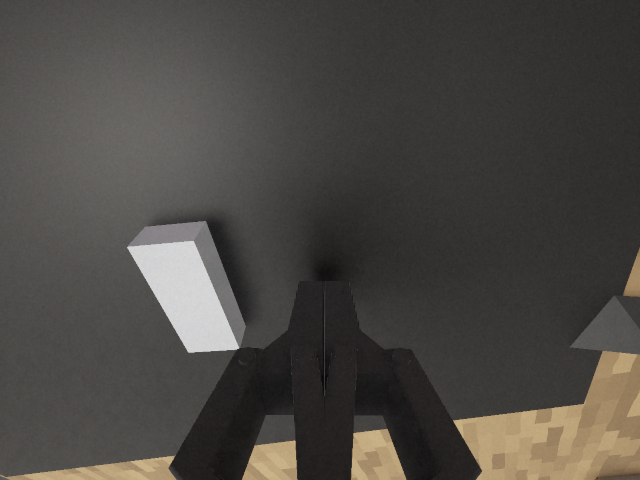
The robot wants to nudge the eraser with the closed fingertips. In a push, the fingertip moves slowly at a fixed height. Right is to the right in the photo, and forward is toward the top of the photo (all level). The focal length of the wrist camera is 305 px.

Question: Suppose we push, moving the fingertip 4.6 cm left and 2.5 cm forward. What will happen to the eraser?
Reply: It slides, and turns counterclockwise by about 30° (seen from above).

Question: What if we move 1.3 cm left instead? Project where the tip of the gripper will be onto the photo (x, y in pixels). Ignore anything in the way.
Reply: (287, 302)

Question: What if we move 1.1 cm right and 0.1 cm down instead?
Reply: (352, 300)

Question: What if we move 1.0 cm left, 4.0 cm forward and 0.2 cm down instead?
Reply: (292, 204)
